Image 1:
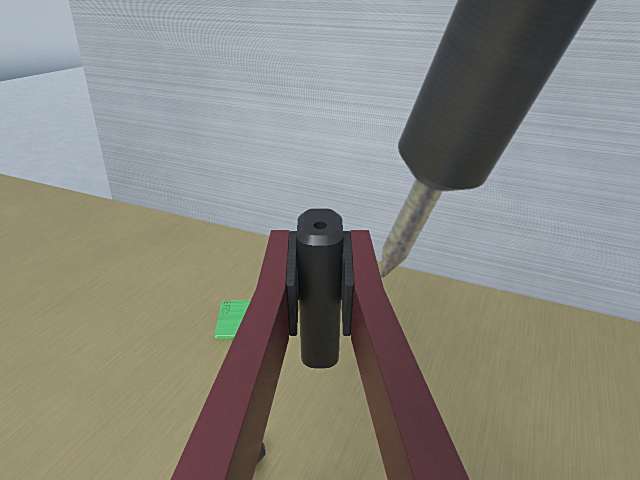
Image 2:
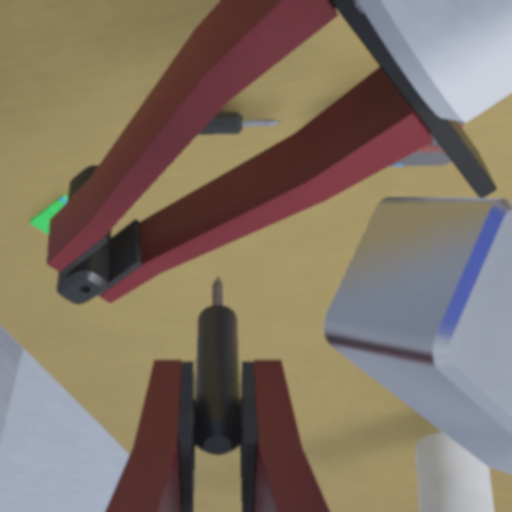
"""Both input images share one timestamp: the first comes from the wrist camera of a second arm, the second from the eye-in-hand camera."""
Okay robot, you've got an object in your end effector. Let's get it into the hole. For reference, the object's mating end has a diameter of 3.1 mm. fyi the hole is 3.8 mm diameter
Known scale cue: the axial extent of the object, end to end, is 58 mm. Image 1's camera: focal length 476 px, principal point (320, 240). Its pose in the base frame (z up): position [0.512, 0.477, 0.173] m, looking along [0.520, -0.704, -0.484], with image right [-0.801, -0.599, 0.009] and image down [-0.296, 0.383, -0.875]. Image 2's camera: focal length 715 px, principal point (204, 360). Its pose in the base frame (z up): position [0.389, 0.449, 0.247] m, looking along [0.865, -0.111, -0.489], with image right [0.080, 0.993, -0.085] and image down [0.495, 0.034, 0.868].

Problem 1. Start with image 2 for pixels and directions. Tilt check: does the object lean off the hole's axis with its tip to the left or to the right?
Right
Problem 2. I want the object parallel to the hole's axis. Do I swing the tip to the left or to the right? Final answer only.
Left
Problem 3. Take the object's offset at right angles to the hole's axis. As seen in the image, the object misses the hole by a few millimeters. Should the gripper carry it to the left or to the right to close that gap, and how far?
To the left, 38 mm
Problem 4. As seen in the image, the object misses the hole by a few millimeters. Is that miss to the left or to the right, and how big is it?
To the right, 38 mm
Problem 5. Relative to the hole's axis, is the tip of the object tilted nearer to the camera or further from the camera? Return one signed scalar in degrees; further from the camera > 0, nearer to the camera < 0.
16
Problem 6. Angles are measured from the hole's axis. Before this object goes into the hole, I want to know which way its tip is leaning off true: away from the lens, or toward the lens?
Away from the lens
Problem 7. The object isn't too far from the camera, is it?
No, it isn't.
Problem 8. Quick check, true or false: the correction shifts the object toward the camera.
False
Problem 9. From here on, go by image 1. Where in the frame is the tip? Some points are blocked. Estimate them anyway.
(382, 276)
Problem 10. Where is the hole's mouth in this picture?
(320, 225)
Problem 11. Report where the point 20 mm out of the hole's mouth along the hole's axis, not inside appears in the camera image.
(320, 160)
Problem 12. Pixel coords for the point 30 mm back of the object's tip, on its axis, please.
(499, 47)
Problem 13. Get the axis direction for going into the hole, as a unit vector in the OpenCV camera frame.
[0.00, 0.81, 0.59]
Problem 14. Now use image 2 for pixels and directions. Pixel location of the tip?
(217, 276)
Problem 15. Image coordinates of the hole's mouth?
(85, 289)
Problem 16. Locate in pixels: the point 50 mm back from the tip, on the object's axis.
(217, 415)
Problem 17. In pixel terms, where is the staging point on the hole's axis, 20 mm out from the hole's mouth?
(80, 337)
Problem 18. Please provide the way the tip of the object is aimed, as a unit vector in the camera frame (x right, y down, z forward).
[0.02, -0.64, 0.76]
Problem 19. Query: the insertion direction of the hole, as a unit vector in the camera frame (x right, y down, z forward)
[-0.02, -0.83, 0.56]
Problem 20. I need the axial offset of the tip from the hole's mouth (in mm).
36 mm
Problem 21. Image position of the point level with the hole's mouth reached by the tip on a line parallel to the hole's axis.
(214, 178)
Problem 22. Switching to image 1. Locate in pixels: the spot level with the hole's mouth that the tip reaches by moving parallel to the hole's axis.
(366, 437)
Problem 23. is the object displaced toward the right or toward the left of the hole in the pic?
toward the right
